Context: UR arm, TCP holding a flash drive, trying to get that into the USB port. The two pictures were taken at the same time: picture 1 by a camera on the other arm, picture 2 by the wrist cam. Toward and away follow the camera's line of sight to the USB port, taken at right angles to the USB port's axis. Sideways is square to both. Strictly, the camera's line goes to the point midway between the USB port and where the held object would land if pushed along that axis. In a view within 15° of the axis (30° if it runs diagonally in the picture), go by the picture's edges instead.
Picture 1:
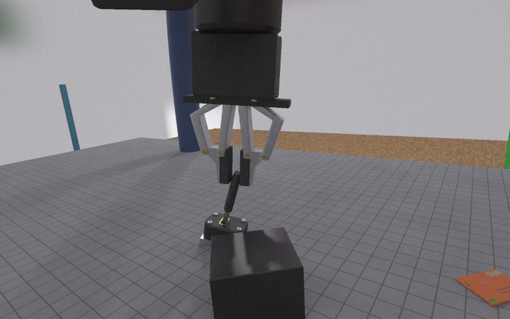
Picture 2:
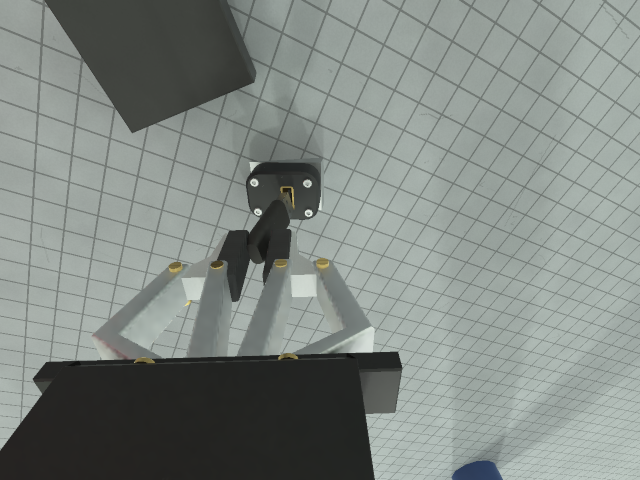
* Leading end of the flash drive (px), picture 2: (287, 202)

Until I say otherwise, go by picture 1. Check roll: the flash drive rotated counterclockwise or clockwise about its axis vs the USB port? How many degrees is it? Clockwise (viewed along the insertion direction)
Counterclockwise, 13 deg

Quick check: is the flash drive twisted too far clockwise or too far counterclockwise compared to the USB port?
counterclockwise

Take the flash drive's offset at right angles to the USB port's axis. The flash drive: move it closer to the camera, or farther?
Closer

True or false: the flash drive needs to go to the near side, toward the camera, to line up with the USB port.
True
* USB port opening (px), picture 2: (287, 198)
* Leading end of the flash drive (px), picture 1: (225, 219)
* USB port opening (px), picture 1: (224, 220)
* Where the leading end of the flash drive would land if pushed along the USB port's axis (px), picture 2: (287, 202)
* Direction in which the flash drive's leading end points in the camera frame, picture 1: [-0.27, 0.92, 0.28]
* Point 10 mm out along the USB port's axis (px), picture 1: (225, 211)
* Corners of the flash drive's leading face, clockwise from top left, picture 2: (280, 192), (288, 191), (294, 211), (286, 212)
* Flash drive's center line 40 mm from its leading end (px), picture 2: (261, 242)
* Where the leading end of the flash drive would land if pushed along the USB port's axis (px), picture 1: (225, 220)
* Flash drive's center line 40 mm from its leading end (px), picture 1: (235, 181)
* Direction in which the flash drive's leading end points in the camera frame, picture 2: [0.21, -0.54, 0.82]

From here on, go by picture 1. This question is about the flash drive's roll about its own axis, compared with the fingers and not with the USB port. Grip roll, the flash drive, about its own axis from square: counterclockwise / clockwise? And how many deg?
Counterclockwise, 13 deg
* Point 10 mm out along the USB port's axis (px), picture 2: (284, 207)

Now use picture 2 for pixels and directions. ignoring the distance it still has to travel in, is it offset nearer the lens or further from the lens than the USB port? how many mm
further from the lens, 1.8 mm

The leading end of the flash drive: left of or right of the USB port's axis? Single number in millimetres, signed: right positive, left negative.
0.7
